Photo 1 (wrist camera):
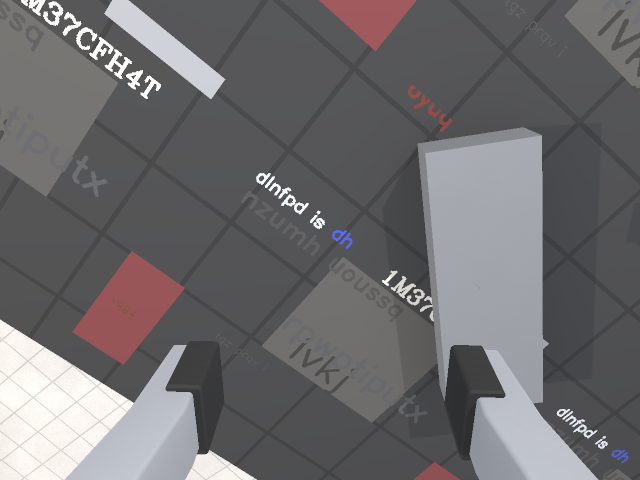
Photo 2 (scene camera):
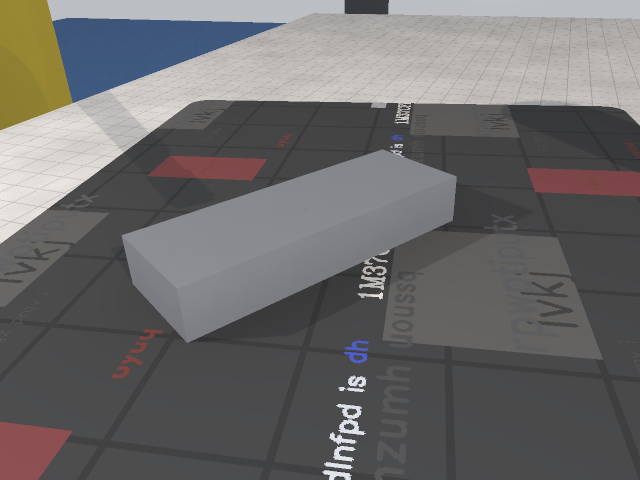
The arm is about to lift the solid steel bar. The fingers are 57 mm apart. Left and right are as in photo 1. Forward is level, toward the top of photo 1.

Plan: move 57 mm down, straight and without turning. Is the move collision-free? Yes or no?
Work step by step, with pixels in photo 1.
Path of the gripper's tip: (333, 374) to (334, 277)
Height above the table: 108 mm to 51 mm
Nothing is in the way.
Answer: Yes
